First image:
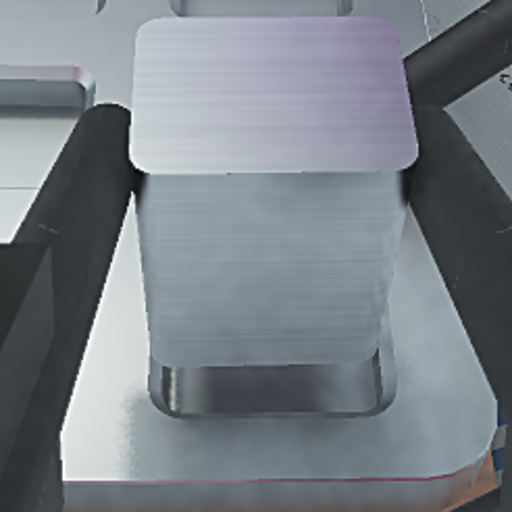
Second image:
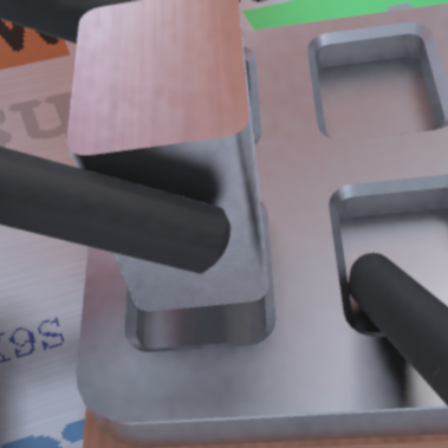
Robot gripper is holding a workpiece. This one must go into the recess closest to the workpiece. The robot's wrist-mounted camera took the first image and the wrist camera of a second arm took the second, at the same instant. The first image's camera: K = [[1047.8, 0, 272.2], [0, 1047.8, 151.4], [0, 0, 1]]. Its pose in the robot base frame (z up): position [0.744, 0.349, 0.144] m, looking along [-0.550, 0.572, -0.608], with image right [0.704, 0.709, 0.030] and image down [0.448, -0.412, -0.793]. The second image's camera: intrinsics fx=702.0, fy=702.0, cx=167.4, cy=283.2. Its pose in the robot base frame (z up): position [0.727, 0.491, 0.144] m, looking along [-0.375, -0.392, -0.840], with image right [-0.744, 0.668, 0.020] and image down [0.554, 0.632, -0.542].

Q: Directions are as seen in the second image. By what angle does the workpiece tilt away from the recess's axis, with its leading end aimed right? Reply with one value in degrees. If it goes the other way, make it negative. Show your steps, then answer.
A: Leading end at (198, 235)
30 mm back along its center line: (172, 131)
If it were straight, that would be at (173, 131)
The difference has a component of 0.3 px left
At about 5.86 px/mm, that's 0.3 / 5.86 = 0.1 mm
Its back end leans asin(0.1 / 30) = 0° that way
Answer: 0

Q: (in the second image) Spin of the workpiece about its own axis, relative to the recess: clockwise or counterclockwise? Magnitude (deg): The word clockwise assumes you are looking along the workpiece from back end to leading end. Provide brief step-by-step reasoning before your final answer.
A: Across its leading end, its midline runs from (134, 242) to (263, 228)
Matched to the recess, that would run from (135, 241) to (263, 229)
So it's rolled about 1° counterclockwise
Answer: counterclockwise, 1°

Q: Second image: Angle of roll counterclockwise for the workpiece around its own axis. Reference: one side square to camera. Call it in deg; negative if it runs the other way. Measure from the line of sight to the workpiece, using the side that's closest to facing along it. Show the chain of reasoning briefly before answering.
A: Across its leading end, its midline runs from (134, 242) to (263, 228)
Square to the camera, that would run from (135, 251) to (261, 220)
So it's rolled about 9° clockwise
Answer: -9

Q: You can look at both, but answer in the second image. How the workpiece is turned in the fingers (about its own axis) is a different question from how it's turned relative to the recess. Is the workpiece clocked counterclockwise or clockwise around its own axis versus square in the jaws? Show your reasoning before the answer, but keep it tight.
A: Across its leading end, its midline runs from (134, 242) to (263, 228)
Square in the fingers, that would run from (135, 241) to (263, 230)
So it's rolled about 2° counterclockwise
Answer: counterclockwise

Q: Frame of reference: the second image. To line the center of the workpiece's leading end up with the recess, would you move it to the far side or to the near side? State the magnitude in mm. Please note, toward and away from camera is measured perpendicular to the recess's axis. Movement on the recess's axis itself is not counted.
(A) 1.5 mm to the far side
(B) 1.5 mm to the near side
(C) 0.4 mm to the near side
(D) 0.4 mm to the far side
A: B

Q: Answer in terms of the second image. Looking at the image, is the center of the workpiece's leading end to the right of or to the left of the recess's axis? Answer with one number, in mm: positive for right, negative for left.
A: 1.6

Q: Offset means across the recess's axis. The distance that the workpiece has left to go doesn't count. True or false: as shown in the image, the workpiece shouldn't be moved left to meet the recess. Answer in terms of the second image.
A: False

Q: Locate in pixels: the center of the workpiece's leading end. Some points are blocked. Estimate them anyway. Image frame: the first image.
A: (261, 289)

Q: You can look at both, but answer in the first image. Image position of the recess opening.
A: (271, 328)

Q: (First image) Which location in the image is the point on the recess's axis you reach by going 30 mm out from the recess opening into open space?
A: (278, 215)

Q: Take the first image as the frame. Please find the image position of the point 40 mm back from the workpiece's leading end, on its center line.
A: (270, 113)

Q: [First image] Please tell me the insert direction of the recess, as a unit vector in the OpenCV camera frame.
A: [-0.04, 0.66, 0.75]

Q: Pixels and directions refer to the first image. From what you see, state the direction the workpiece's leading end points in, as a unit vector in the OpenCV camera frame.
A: [-0.03, 0.66, 0.75]

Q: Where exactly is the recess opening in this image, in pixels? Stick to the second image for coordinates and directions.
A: (198, 269)

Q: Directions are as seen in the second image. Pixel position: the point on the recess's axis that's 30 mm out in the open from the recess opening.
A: (175, 177)

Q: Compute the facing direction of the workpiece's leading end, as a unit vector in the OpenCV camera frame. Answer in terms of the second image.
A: [0.18, 0.54, 0.82]

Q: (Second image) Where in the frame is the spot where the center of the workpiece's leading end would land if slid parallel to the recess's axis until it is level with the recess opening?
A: (204, 262)

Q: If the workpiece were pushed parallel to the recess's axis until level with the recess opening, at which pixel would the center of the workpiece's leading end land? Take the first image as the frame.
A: (260, 322)
